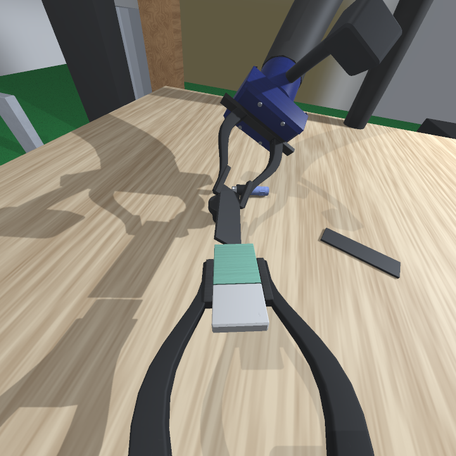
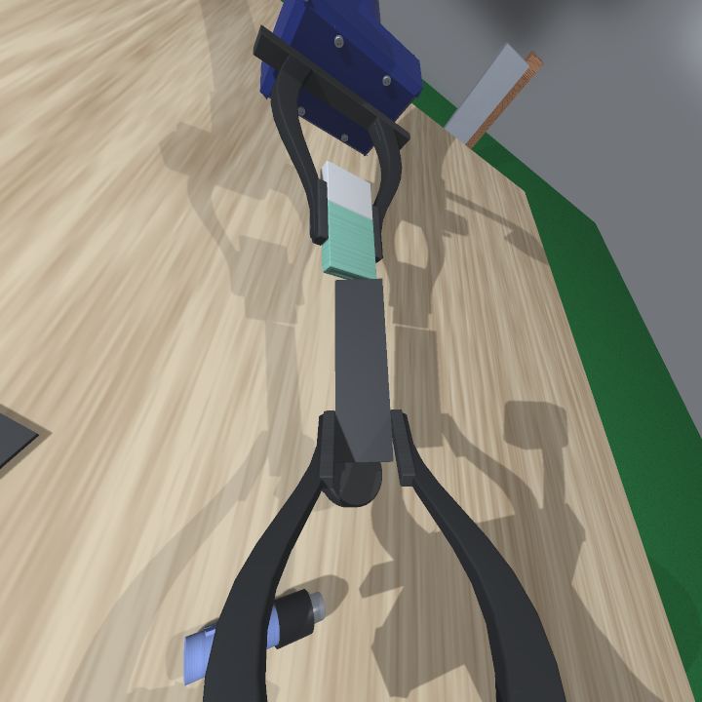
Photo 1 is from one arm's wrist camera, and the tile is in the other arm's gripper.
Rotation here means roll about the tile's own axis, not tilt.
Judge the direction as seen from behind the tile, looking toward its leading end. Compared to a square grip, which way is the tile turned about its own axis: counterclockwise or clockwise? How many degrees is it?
2 deg counterclockwise
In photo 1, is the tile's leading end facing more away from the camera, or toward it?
Toward
